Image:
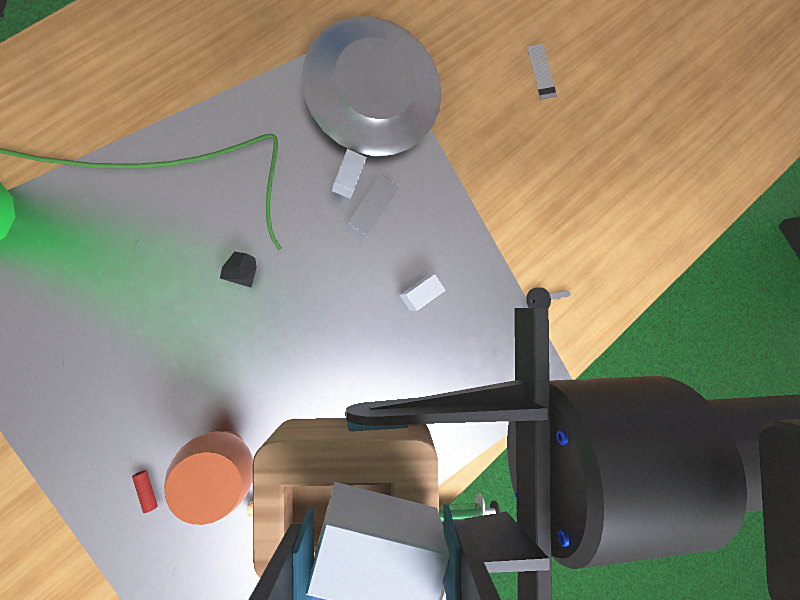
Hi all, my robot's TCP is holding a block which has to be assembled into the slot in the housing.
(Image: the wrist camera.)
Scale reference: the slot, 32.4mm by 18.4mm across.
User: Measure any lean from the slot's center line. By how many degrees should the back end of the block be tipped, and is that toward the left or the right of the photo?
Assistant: 2°, toward the left.

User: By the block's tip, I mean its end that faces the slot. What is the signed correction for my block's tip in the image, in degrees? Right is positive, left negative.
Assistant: 2°

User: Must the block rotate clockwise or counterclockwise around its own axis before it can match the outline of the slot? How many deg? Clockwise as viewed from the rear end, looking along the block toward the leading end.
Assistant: Counterclockwise, 16°

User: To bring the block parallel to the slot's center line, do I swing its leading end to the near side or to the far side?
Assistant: Near side

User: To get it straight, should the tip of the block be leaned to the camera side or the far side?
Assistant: Lean it 2° to the camera side.

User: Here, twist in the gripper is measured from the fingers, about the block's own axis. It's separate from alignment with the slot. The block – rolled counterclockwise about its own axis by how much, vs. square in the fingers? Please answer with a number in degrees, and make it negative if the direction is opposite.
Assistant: -16

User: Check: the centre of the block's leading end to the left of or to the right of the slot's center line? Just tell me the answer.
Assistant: Right

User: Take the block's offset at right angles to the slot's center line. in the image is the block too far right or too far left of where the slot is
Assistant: too far right
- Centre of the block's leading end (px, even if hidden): (378, 523)
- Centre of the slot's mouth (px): (337, 517)
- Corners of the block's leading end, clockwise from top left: (336, 483), (434, 508), (420, 562), (320, 537)
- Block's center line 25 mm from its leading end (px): (379, 573)
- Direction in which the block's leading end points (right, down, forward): [-0.06, 0.04, 1.00]
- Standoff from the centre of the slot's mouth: 2.6 mm
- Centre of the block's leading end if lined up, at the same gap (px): (336, 522)
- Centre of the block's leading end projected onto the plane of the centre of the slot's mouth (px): (378, 518)
